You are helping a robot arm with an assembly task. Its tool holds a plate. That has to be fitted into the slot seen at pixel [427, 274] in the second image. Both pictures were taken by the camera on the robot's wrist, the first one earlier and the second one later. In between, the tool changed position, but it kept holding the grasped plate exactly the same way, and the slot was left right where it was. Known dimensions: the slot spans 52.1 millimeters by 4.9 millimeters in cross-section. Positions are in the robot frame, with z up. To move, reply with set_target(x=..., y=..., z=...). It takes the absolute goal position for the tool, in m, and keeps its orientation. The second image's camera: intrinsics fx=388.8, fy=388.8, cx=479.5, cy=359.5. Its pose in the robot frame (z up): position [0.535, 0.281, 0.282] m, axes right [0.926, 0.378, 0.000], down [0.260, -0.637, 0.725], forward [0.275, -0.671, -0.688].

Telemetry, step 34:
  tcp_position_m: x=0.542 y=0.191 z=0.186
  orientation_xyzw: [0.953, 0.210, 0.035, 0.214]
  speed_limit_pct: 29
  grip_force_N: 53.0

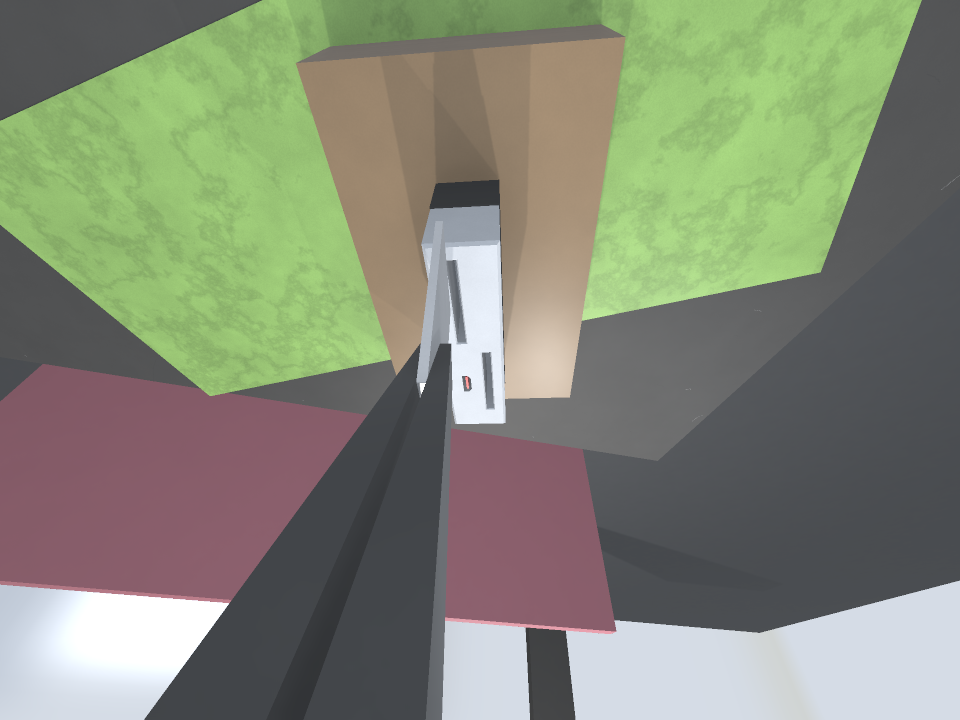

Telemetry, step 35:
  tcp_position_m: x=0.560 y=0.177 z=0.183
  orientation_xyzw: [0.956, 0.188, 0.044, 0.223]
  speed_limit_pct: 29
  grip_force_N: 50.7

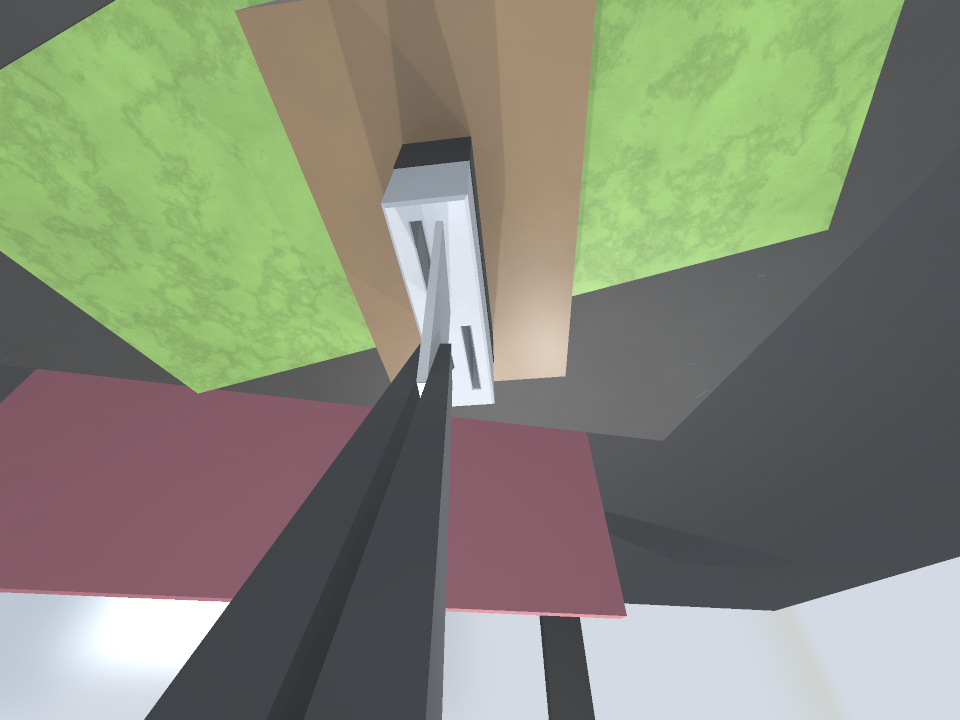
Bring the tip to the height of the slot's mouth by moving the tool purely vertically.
set_target(x=0.560, y=0.177, z=0.177)
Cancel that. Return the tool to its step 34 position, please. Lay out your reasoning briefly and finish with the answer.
Now at x=0.560 y=0.177 z=0.183
Move by x=-0.018 y=0.014 z=0.003
x: 0.560 - 0.018 = 0.542
y: 0.177 + 0.014 = 0.191
z: 0.183 + 0.003 = 0.186
Answer: set_target(x=0.542, y=0.191, z=0.186)
